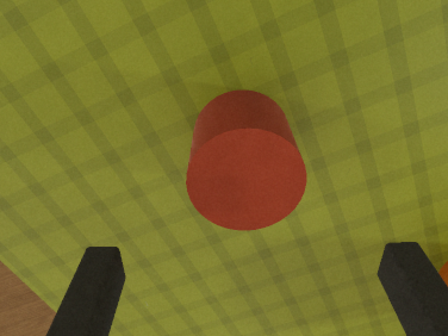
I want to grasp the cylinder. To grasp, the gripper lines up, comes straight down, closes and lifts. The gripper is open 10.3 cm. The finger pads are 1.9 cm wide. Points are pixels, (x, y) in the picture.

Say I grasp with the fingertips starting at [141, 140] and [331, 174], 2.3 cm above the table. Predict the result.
It's held firmly, and lifts cleanly.
